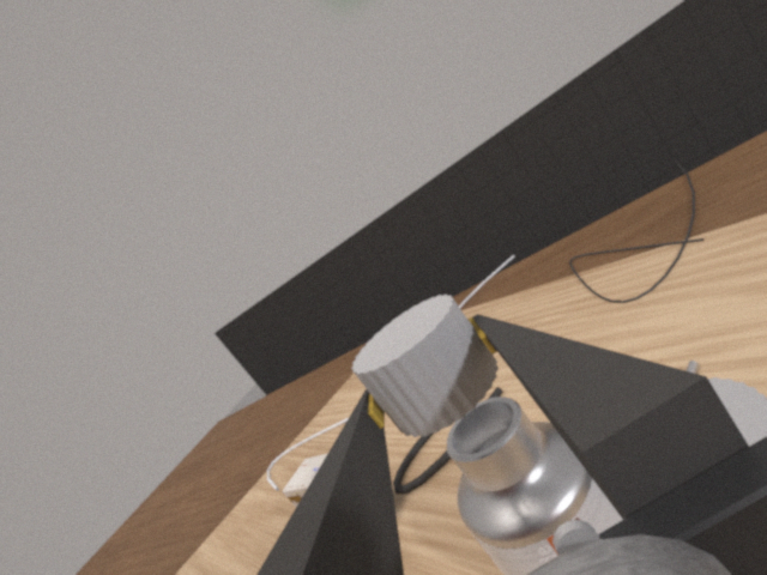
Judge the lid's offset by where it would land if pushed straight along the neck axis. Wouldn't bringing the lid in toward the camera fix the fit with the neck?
No

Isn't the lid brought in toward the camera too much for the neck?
Yes
